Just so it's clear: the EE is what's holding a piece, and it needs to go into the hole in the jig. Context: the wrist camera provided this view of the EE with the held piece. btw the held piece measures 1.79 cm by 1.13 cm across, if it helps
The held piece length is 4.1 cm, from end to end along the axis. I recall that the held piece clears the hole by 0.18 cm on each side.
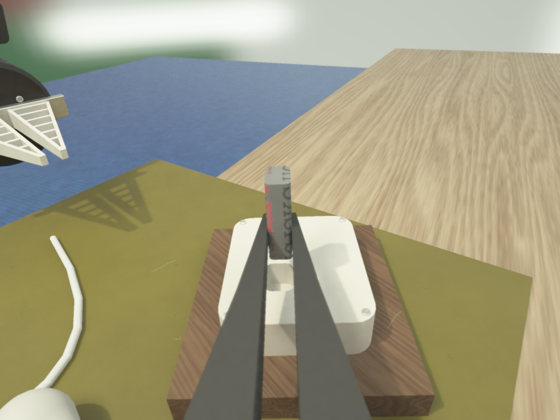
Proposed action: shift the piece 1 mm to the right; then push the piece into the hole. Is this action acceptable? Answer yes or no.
No. That move goes the wrong way. Move the piece 1 mm to the left. Then push it straight in.

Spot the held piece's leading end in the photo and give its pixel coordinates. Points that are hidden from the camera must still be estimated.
(280, 248)

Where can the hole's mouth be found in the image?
(279, 276)

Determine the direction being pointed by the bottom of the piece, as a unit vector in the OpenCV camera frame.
[0.04, 0.85, 0.53]

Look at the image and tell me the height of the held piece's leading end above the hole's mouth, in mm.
19 mm

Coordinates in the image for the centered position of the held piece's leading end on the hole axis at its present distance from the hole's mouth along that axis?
(277, 248)

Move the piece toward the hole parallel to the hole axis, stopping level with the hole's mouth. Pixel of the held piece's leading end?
(282, 276)

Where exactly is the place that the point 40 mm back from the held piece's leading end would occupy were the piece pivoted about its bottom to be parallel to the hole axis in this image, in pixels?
(277, 176)
